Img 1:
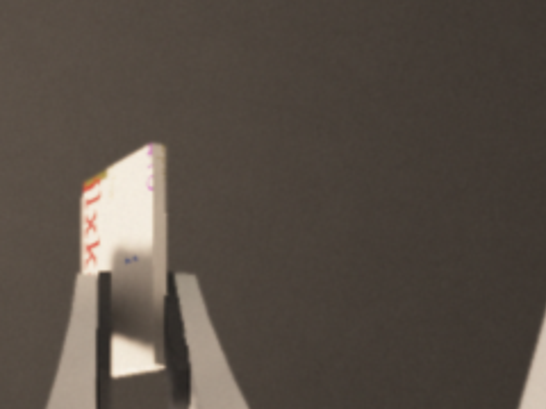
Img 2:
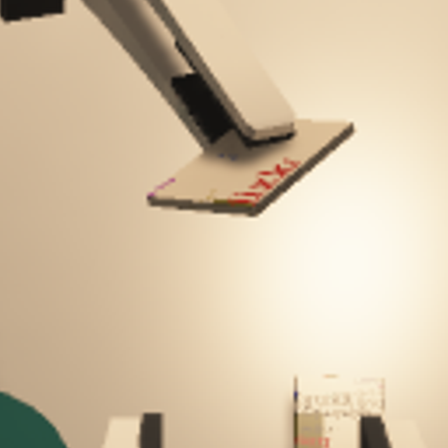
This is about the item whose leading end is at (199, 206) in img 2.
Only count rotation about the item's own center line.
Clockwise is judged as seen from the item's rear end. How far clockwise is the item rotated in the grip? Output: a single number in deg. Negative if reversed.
25.2

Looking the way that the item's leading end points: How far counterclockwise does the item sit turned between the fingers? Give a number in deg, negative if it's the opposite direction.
-25.2

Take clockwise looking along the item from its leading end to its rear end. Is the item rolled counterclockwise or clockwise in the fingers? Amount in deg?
Counterclockwise, 25.2 deg

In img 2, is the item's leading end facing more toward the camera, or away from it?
Toward
